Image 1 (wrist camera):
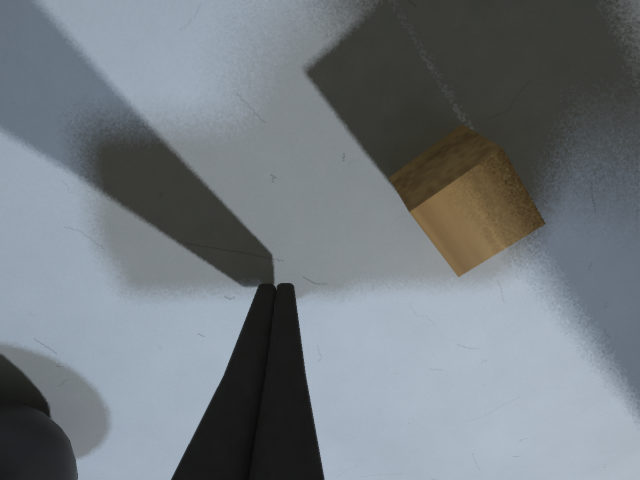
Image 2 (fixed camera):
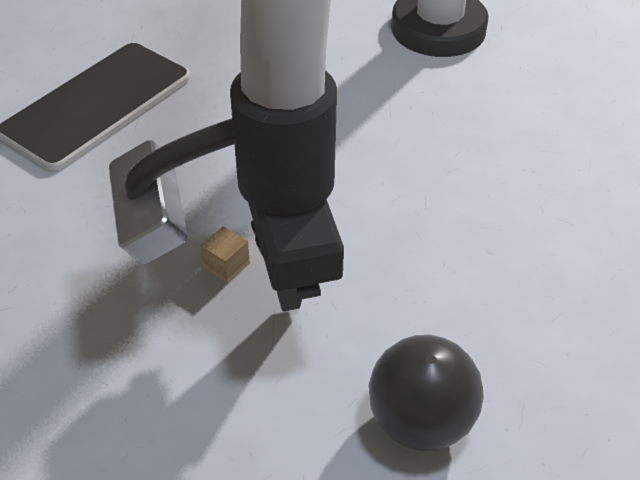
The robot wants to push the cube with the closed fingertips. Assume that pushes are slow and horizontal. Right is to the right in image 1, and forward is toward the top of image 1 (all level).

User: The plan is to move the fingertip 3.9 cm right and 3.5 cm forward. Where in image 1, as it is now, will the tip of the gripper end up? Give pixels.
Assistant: [411, 191]

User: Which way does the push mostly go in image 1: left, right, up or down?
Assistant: right

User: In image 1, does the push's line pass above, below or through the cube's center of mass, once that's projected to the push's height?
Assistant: Above it

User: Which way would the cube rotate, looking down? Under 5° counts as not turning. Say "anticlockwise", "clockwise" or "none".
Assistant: clockwise
